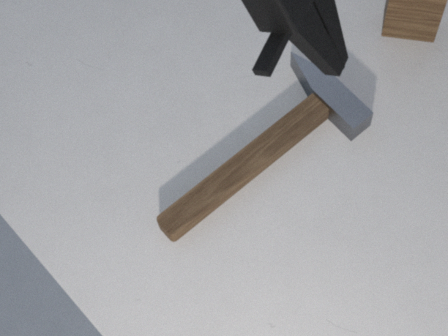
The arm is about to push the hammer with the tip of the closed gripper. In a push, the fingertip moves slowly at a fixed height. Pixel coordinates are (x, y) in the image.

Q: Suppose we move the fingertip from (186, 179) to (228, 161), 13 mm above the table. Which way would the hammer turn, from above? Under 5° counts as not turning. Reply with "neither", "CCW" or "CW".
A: neither
